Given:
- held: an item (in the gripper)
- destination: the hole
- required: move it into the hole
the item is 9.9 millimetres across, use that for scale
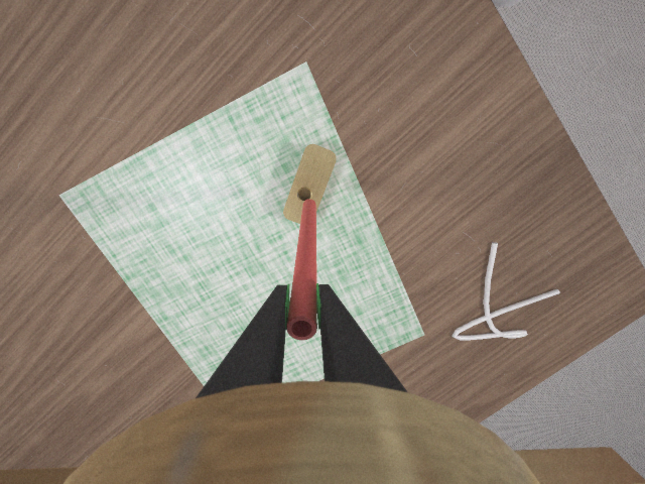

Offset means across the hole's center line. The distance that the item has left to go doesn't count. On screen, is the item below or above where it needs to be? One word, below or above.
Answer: below
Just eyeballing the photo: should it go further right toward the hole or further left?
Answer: It should go further left.
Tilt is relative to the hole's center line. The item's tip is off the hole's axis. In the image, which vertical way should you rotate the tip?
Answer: Down
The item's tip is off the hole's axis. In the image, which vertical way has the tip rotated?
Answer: Up
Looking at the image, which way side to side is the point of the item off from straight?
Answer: Right
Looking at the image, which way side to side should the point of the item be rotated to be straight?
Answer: Left
